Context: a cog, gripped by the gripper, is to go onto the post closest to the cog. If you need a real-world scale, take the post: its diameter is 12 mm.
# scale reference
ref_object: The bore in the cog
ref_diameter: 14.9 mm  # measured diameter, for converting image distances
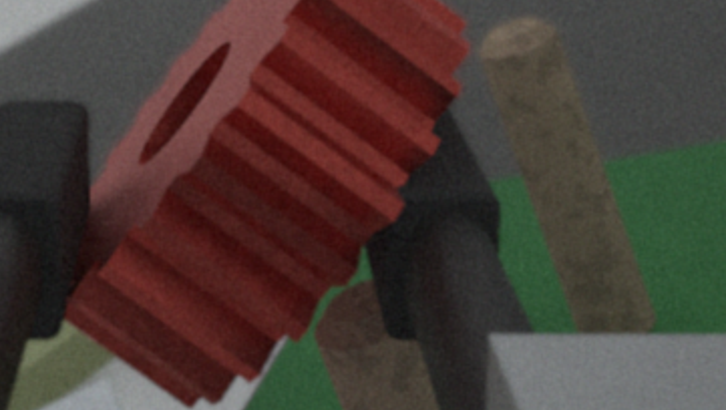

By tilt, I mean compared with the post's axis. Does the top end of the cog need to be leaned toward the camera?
Yes
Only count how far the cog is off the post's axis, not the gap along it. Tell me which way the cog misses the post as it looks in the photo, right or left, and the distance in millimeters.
Left, 0.9 millimeters
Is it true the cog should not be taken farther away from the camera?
No
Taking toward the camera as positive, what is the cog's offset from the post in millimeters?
1.5 mm
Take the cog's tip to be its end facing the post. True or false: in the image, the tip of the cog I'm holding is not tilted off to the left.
True
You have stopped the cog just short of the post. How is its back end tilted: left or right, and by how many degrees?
Left, 31°
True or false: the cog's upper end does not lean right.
true
